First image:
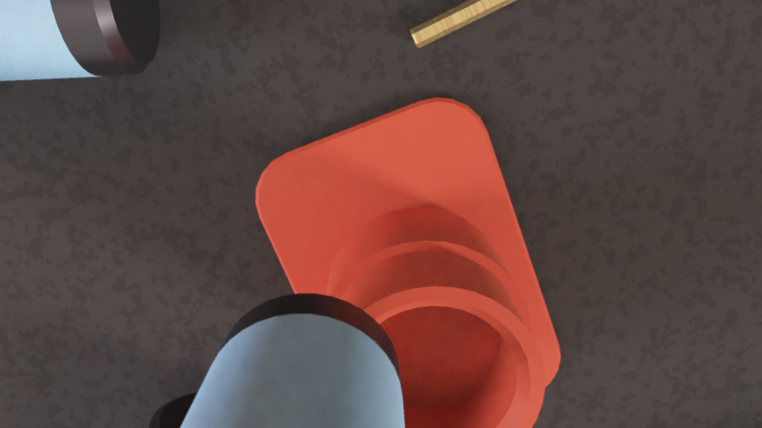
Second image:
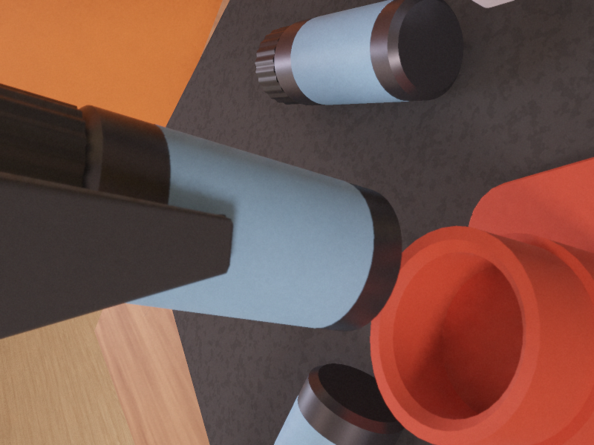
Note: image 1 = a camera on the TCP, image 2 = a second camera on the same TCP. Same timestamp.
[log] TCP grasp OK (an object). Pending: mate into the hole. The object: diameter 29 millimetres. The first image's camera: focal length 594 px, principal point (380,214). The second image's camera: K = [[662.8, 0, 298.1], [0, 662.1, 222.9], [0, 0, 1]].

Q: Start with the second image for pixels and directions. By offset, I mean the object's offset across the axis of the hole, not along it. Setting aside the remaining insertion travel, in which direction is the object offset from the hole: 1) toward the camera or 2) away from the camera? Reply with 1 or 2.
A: 2

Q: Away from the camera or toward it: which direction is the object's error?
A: Away from the camera.

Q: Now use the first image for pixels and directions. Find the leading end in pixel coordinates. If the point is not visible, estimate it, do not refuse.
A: (310,370)

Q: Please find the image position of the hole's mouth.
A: (433,389)

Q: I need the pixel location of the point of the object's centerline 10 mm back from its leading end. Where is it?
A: (303,406)

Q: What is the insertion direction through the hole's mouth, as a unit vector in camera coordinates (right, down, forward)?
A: [-0.01, -0.28, 0.96]

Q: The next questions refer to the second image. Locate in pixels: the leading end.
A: (357,260)

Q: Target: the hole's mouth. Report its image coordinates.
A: (444,332)

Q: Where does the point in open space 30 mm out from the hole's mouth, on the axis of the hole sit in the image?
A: (314,313)

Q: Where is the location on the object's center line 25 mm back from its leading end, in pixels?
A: (253,238)

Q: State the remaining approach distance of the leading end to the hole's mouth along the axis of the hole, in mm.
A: 7 mm

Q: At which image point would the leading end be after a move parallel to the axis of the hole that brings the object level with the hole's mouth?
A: (381,265)

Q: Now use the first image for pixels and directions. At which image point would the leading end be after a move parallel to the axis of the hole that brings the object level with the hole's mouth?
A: (314,349)
